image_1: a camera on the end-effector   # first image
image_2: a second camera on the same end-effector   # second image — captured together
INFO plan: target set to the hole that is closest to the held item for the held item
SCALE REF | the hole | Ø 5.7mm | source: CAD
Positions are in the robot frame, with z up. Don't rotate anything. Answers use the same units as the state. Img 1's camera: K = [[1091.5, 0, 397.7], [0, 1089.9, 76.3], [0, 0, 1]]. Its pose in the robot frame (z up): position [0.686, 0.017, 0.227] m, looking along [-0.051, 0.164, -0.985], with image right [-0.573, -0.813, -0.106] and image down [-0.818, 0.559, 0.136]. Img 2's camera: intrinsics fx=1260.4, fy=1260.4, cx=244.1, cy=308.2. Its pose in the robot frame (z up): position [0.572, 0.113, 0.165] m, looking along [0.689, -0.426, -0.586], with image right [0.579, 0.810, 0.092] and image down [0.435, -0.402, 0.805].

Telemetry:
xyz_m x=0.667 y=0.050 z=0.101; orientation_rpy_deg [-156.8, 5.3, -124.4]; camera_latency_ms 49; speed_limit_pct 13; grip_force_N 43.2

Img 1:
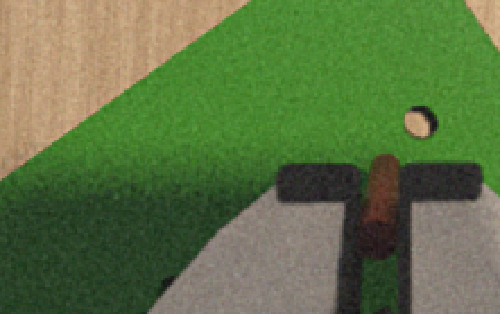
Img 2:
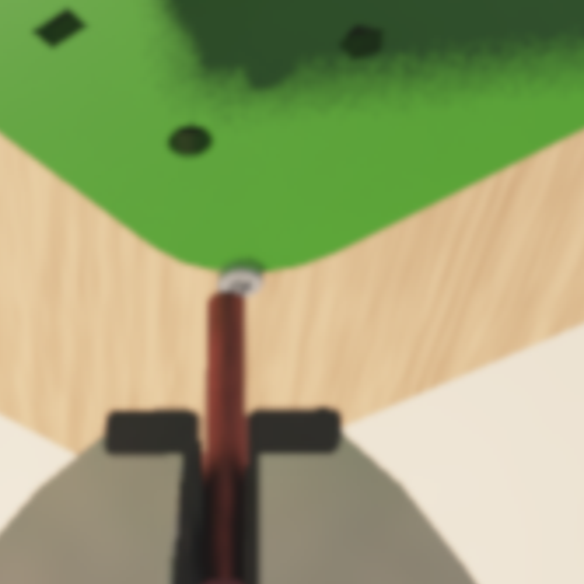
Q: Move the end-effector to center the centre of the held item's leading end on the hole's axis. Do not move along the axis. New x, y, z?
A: x=0.667 y=0.047 z=0.101
